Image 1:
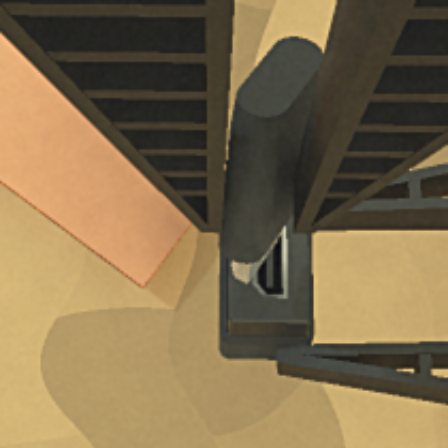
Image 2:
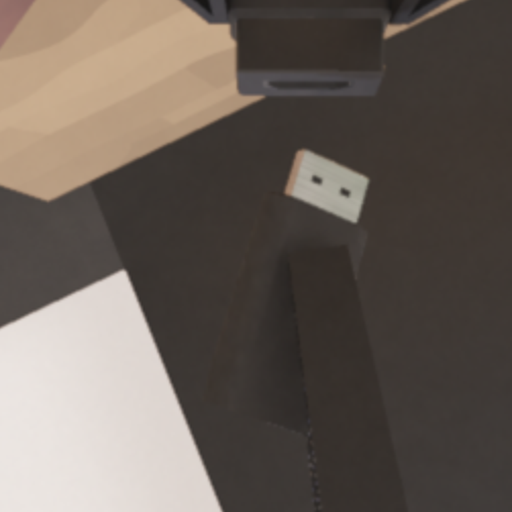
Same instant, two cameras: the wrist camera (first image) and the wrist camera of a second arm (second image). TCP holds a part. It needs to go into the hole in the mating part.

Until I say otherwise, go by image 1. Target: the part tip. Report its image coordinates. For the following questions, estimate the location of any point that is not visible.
[254, 253]
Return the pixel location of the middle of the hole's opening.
[269, 259]
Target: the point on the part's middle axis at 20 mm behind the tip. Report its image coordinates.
[264, 183]
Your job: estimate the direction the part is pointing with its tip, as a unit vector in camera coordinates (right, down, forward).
[-0.05, 0.62, 0.78]
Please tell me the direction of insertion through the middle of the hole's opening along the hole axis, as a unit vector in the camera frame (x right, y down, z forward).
[0.00, 0.37, 0.93]
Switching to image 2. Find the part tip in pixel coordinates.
[331, 164]
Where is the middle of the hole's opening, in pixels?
[308, 85]
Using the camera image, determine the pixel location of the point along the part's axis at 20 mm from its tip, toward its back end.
[299, 271]
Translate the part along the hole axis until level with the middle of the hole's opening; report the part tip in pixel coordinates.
[330, 90]
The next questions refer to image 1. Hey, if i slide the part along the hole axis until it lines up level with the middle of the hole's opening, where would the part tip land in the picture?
[251, 278]
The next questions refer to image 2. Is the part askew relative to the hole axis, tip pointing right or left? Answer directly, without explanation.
right
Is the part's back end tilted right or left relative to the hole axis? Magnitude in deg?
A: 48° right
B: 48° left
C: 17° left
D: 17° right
C
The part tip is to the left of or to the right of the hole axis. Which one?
right
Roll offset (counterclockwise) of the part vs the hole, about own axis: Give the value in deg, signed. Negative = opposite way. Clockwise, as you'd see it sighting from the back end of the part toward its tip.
-29
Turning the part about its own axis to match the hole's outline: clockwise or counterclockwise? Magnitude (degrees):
29° counterclockwise
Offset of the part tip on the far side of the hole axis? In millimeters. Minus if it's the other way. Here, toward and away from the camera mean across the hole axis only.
3.9
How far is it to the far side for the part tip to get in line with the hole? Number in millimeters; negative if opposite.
-3.9
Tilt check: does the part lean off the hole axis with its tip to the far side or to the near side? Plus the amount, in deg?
4° to the far side
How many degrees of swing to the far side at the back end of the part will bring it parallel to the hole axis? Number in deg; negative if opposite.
4
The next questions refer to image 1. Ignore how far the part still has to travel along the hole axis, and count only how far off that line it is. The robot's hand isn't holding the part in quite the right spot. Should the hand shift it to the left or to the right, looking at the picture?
It should shift it to the right.
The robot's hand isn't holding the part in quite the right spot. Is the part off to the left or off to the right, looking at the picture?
It's off to the left.
